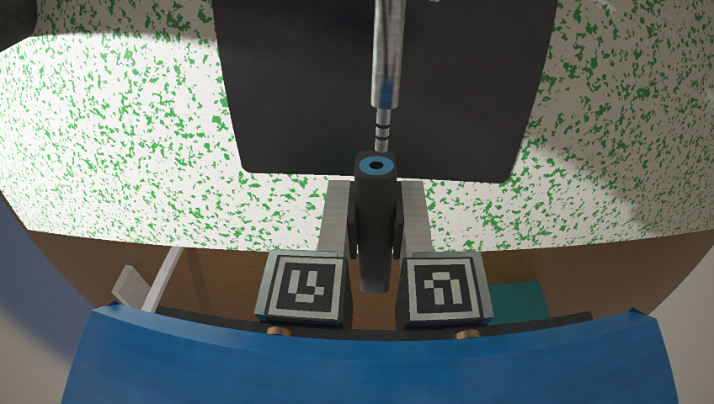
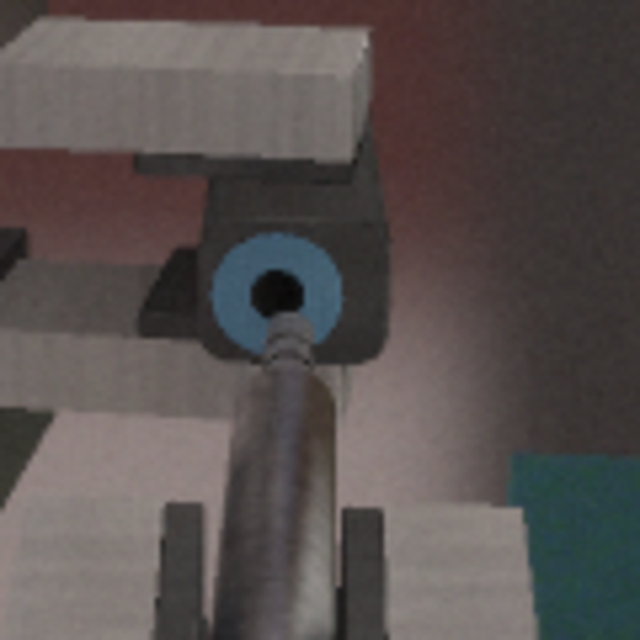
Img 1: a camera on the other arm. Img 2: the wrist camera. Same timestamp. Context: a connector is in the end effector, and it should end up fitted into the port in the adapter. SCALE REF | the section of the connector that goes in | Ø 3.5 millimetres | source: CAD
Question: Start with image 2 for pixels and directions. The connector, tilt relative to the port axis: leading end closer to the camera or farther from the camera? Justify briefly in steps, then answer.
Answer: If it were straight, the connector would be seen about 20° from end-on
It's seen about 23° from end-on
Its back end leans 23 - 20 = 3° farther from the camera, so its leading end points closer to the camera
Answer: Closer

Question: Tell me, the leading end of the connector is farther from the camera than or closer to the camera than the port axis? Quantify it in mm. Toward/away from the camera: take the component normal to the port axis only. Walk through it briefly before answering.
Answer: Image 2: leading end at x=289, y=330, port at x=277, y=295
Image 1: leading end at x=381, y=150, port at x=376, y=165
Let g be the gap along the axis, d the offset away from image 2's camera, and s the offset to the right in image 2
s ≈ 1.0 mm
In image 2 it looks 2.6 mm out along the axis: 0.33 g + 0.94 d - 0.01 s = 2.6
In image 1 it looks 4.0 mm out along the axis: 0.84 g + 0.01 d + 0.54 s = 4.0
Solving: g = 4.1 mm, d = 1.3 mm
Answer: Farther, 1.3 mm

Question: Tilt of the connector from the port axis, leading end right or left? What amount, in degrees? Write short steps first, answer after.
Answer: Leading end at x=289, y=330
30 mm back along its center line: x=278, y=528
If it were straight, that would be at x=288, y=505
The difference has a component of 10.0 px left
At about 16.91 px/mm, that's 10.0 / 16.91 = 0.6 mm
Its back end leans asin(0.6 / 30) = 1° that way, so its leading end points right
Answer: Right, 1°
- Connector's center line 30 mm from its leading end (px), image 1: x=388, y=42
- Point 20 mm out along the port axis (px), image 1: x=376, y=98
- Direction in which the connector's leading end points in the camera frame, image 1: [-0.02, 0.75, 0.66]
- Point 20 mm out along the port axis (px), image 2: x=274, y=394
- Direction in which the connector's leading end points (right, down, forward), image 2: [0.06, -0.51, 0.86]
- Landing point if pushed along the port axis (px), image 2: x=290, y=311
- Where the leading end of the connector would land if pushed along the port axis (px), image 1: x=380, y=163
